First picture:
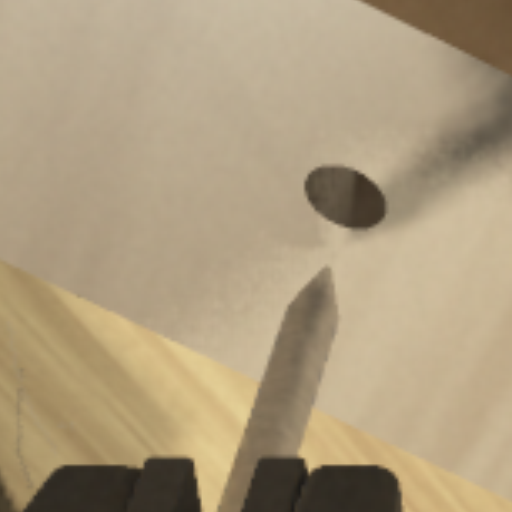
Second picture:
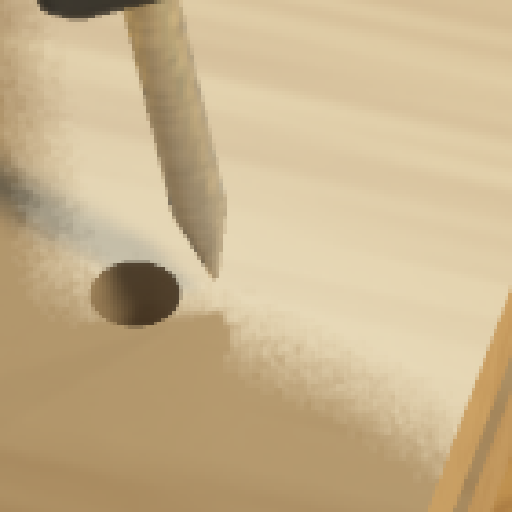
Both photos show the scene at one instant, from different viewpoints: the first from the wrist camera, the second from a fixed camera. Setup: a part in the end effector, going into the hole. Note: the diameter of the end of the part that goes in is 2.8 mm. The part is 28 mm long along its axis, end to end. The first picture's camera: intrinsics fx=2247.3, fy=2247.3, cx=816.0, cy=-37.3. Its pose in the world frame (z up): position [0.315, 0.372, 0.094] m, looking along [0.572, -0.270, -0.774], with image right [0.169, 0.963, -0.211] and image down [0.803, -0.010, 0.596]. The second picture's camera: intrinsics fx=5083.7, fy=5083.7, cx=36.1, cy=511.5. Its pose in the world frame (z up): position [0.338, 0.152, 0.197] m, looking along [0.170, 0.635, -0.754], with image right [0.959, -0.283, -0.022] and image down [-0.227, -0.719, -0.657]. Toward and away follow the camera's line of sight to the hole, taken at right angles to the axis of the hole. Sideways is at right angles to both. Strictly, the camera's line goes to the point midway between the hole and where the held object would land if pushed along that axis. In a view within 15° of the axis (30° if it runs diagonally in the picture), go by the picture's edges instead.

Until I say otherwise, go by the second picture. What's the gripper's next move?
Swing the part's rear end 11.1° to the right and 10.8° nearer to the camera, pivoting on its tip. Move the part 4 mm to the left. Then push it straight in.
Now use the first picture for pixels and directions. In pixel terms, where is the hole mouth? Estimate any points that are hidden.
[345, 197]
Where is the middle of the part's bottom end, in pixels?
[327, 269]
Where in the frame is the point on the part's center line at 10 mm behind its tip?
[288, 390]
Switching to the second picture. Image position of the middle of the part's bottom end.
[215, 276]
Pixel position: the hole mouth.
[135, 293]
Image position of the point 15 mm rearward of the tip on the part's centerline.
[155, 21]
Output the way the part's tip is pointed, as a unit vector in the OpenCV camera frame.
[0.21, 0.77, 0.60]
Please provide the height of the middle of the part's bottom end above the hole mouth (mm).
2 mm
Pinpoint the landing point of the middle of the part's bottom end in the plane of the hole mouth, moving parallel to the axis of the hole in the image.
[215, 299]
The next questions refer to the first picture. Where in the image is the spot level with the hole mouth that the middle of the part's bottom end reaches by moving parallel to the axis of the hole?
[339, 247]
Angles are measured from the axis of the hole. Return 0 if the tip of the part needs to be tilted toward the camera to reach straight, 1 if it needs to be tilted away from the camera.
0
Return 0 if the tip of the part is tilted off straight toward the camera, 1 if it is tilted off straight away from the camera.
1
